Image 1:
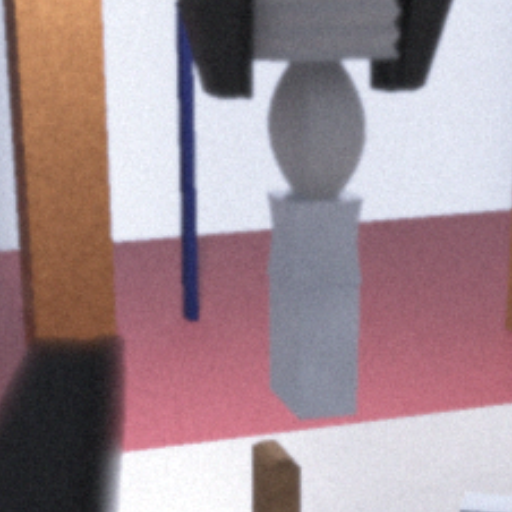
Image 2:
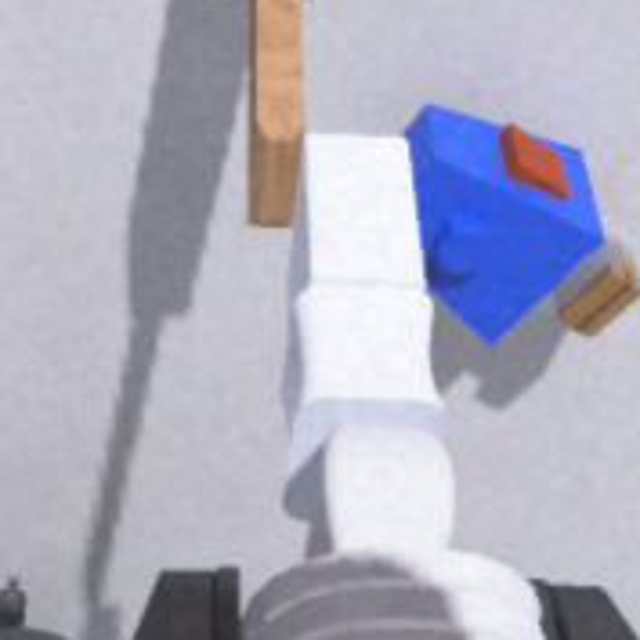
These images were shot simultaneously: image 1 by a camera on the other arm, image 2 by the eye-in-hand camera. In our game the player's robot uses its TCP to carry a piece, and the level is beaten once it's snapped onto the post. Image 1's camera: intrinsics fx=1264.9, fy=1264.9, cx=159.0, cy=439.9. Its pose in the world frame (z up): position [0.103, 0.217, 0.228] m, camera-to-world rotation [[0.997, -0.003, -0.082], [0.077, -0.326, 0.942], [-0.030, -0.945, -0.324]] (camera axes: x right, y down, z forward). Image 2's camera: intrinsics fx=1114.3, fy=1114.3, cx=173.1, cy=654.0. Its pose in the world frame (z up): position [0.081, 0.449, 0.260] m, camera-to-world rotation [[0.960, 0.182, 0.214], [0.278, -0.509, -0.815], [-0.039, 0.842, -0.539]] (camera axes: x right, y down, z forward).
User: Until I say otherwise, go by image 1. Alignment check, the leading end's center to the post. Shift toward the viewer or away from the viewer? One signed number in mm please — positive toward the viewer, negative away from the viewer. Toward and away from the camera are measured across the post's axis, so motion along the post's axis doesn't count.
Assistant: 3.1

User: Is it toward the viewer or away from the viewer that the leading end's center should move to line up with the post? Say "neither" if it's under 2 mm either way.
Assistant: toward

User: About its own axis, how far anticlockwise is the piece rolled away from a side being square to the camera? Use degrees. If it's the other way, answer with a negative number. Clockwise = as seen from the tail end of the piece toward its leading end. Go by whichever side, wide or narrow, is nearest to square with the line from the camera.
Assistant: 17

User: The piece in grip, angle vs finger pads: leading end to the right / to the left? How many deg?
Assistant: 0 degrees

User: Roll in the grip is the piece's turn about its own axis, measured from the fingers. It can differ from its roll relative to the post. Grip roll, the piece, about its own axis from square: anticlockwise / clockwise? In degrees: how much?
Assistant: 0 degrees

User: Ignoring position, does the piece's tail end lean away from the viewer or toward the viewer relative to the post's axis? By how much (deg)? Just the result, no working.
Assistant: 0 degrees

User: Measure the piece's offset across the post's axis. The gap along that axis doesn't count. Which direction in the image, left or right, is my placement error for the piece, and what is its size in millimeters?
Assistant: Right, 5.2 mm

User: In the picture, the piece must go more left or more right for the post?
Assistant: More left

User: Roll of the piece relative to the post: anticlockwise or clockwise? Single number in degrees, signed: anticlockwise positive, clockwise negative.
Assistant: 0

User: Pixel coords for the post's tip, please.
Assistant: (275, 449)

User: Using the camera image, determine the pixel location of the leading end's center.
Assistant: (311, 402)

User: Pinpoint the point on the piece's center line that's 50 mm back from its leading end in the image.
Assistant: (315, 39)

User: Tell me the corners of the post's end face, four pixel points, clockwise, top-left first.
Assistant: (260, 440), (274, 439), (291, 458), (276, 460)

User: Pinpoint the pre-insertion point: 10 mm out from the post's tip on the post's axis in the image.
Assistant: (275, 382)

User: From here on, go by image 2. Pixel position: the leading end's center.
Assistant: (343, 213)

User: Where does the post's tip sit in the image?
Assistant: (275, 183)

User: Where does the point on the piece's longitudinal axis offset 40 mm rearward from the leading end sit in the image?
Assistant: (367, 574)

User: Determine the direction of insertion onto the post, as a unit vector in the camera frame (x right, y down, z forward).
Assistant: [0.04, -0.84, 0.54]

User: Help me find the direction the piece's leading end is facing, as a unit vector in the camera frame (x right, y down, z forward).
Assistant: [0.04, -0.84, 0.54]

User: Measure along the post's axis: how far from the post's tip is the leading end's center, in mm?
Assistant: 6.1 mm

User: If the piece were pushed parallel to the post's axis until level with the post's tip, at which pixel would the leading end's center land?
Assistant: (340, 172)

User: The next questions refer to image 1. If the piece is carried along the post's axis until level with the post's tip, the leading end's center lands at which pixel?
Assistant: (311, 442)
